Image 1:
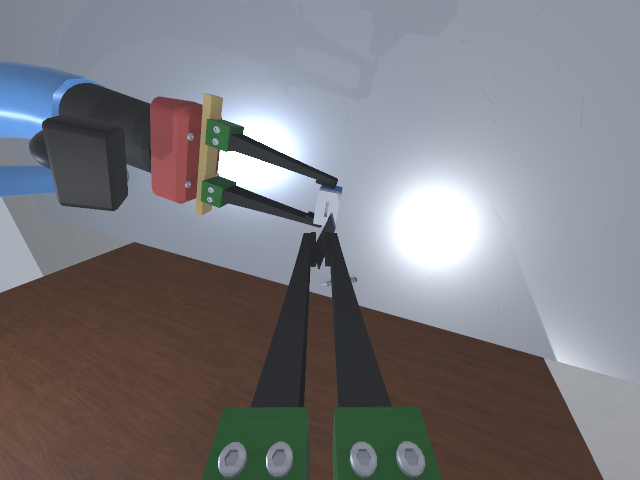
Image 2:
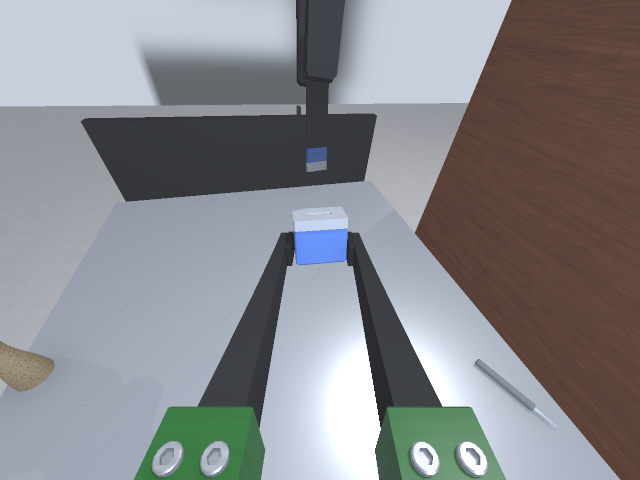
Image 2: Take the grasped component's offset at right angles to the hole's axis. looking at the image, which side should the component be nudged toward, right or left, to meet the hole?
right
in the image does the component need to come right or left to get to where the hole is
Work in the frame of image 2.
right
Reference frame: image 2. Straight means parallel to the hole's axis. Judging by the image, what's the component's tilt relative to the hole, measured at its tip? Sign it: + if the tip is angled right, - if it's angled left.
-2°
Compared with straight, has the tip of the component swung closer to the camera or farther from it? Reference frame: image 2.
farther
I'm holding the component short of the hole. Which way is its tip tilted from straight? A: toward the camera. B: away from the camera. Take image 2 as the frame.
B
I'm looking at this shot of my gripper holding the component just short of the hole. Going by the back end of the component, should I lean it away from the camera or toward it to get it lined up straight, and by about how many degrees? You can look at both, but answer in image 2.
Away from the camera, 4°
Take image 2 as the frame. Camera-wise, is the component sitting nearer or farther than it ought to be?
farther
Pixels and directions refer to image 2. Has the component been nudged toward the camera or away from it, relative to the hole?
Away from it
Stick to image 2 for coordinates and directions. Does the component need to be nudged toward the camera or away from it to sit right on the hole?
Toward it
